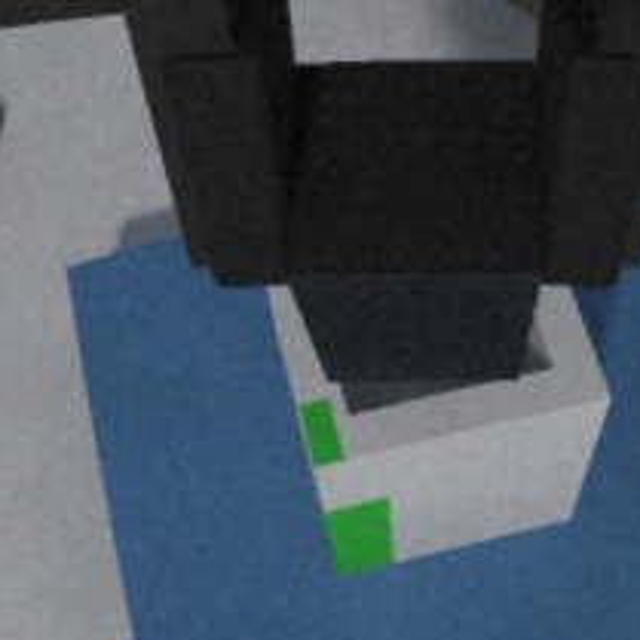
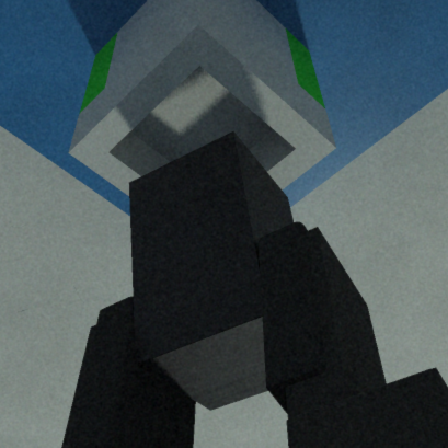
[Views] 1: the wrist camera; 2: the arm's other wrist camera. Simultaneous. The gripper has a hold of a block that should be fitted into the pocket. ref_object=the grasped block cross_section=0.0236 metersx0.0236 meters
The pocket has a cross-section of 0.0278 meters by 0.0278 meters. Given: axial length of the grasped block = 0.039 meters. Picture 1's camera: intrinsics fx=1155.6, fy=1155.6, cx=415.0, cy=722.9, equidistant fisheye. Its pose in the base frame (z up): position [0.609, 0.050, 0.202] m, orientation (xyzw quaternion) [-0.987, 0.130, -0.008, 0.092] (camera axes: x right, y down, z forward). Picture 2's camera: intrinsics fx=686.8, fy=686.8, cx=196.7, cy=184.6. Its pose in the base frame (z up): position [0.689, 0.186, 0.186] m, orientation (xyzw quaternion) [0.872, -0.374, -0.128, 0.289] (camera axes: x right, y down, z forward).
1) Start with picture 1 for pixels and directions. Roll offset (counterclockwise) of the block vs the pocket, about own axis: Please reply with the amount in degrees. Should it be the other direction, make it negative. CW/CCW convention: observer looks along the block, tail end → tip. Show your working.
Across its tip, its midline runs from (329, 295) to (516, 293)
Matched to the pocket, that would run from (332, 317) to (512, 271)
So it's rolled about 15° clockwise
=> -15
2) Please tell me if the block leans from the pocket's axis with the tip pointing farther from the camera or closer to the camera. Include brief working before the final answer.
If it were straight, the block would be seen about 32° from end-on
It's seen about 19° from end-on
Its tail end leans 32 - 19 = 13° closer to the camera, so its tip points farther from the camera
=> Farther
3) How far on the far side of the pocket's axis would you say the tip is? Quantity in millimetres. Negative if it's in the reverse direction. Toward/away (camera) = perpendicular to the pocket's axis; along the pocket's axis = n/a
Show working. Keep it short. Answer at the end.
Picture 1: tip at (422, 293), pocket at (424, 304)
Picture 2: tip at (210, 189), pocket at (201, 150)
Let g be the gap along the axis, d the offset away from picture 1's camera, and s the offset to the right in picture 1
s ≈ -0.3 mm
In picture 1 it looks 1.4 mm out along the axis: 0.52 g + 0.85 d = 1.4
In picture 2 it looks 7.9 mm out along the axis: 0.56 g - 0.71 d - 0.43 s = 7.9
Solving: g = 9.0 mm, d = -3.9 mm
=> -3.9
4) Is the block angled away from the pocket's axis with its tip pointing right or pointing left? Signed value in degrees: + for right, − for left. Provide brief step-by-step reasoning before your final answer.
Tip at (422, 293)
30 mm back along its center line: (416, 200)
If it were straight, that would be at (421, 146)
The difference has a component of 5.8 px left
At about 9.76 px/mm, that's 5.8 / 9.76 = 0.6 mm
Its tail end leans asin(0.6 / 30) = 1° that way, so its tip points right
=> 1
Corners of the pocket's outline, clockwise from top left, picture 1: (301, 246), (494, 204), (554, 368), (348, 416)
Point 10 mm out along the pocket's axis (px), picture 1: (424, 264)
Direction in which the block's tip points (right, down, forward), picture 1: [0.03, -0.04, 1.00]
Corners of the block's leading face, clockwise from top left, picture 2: (128, 182), (233, 130), (287, 196), (191, 239)
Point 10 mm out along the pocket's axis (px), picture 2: (201, 178)
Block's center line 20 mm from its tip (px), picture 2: (222, 271)
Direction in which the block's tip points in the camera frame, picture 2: [-0.09, -0.74, 0.66]
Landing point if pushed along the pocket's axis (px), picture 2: (210, 164)
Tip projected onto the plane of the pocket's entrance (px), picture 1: (422, 328)
